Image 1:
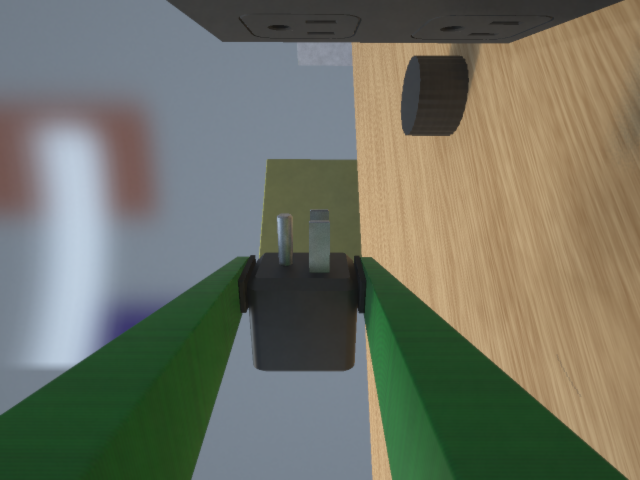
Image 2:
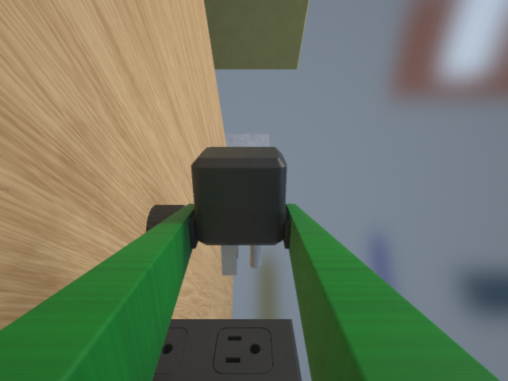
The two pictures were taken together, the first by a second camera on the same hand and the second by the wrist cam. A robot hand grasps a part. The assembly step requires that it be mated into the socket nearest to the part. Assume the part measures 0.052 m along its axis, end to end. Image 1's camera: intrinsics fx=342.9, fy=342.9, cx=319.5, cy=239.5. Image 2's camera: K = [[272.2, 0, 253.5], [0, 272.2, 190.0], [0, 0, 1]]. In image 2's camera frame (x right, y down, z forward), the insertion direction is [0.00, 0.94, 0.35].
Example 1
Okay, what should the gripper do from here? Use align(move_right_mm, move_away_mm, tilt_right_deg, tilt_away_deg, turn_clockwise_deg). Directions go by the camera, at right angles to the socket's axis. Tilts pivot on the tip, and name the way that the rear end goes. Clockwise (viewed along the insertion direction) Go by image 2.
align(-0.2, 0.3, 0, 0, 0)
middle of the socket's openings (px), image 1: (301, 27)
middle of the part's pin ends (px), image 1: (303, 214)
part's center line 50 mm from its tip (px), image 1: (305, 346)
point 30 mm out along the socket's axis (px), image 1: (303, 145)
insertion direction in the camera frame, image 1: [0.01, -0.94, -0.35]
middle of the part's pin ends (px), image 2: (242, 265)
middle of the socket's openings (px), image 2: (243, 348)
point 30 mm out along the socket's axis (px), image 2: (242, 302)
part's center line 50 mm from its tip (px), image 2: (240, 157)
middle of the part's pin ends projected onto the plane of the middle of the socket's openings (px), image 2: (243, 349)
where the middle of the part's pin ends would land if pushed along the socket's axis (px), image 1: (301, 27)
